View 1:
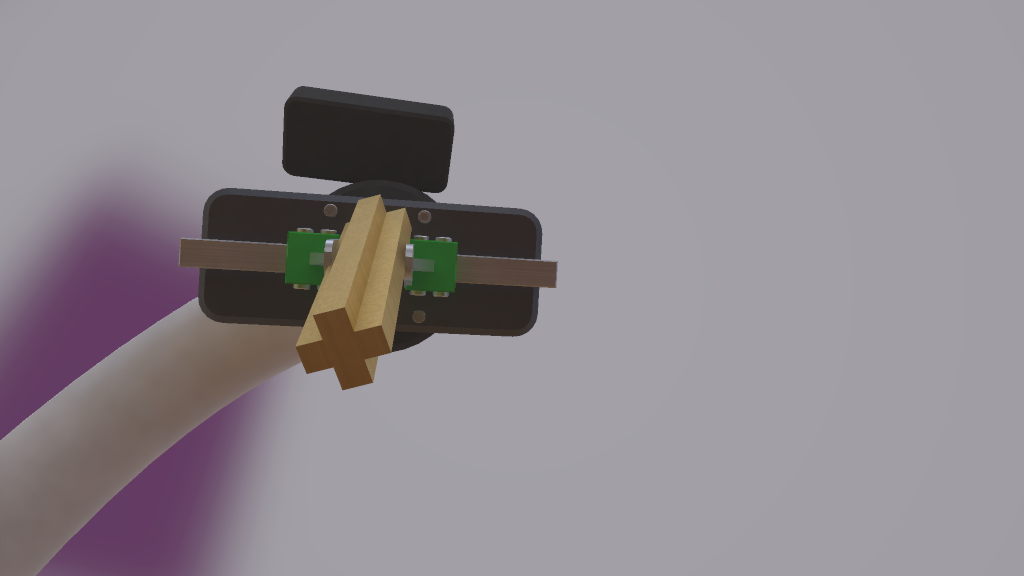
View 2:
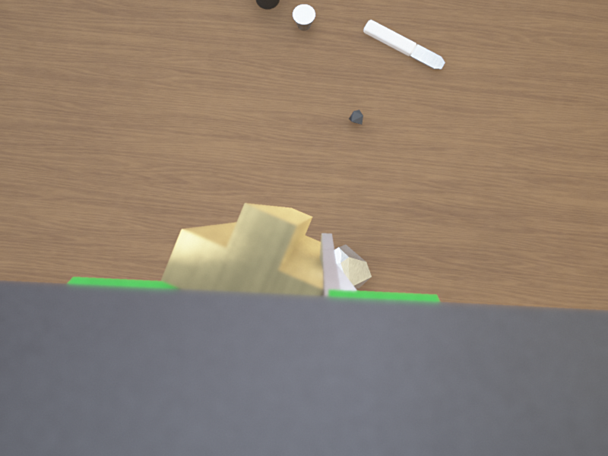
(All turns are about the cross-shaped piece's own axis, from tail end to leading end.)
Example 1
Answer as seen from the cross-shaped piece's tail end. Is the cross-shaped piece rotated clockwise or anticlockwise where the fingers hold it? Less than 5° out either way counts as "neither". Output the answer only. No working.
clockwise
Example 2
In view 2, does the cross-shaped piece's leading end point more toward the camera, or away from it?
away
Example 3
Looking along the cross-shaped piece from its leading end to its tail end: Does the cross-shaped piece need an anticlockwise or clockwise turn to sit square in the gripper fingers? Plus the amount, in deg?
20° clockwise
